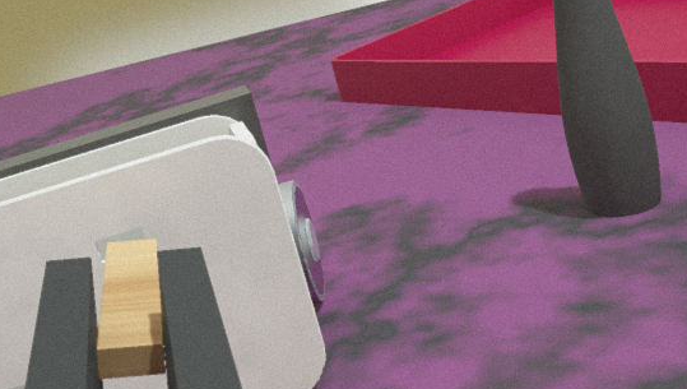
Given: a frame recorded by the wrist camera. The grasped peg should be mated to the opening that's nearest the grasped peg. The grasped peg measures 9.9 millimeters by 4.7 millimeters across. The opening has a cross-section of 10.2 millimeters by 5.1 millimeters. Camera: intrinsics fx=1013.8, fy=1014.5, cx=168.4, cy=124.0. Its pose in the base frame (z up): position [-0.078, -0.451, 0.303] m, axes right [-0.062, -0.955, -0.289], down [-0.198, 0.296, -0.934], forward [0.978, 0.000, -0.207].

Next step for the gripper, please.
Twist the grasped peg 12.6° anticlockwise, as seen from its rear end. Move the grasped peg 2 mm to the left and 2 mm away from the viewer. Then push it straight in.

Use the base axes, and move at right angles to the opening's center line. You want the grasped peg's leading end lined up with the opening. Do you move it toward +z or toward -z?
-z

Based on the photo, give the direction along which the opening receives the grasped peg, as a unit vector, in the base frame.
[1.00, 0.00, 0.00]

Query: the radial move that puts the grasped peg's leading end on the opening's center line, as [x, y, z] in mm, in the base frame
[0.0, 2.5, -1.2]

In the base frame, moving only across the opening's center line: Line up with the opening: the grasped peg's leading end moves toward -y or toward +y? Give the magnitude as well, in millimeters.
2 mm +y
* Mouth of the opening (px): [121, 245]
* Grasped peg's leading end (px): [132, 252]
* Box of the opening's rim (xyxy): [94, 226, 148, 263]
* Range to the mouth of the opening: 21.4 cm
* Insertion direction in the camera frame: [-0.06, -0.20, 0.98]
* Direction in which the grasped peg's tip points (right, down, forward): [-0.03, -0.18, 0.98]
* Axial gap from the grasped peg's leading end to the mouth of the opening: 10 mm
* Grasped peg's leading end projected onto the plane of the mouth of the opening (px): [131, 236]
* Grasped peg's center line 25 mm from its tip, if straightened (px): [136, 298]
